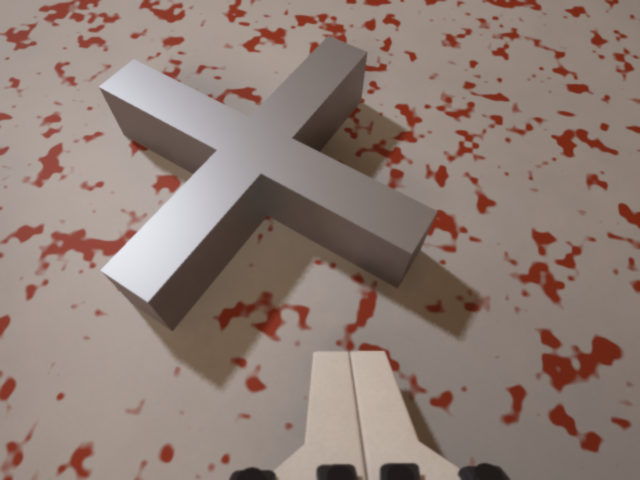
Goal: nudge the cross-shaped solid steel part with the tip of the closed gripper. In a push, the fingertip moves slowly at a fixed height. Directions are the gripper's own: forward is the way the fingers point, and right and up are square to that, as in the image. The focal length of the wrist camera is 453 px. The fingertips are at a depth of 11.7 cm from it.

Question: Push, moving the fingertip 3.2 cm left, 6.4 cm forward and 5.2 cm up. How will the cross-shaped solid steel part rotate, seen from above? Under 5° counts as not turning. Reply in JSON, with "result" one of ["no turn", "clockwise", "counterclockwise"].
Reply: {"result": "no turn"}

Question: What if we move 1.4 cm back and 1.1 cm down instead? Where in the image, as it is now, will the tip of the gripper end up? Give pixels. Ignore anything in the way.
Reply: [352, 444]

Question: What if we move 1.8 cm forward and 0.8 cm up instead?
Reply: [344, 307]

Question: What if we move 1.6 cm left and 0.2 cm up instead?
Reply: [286, 366]
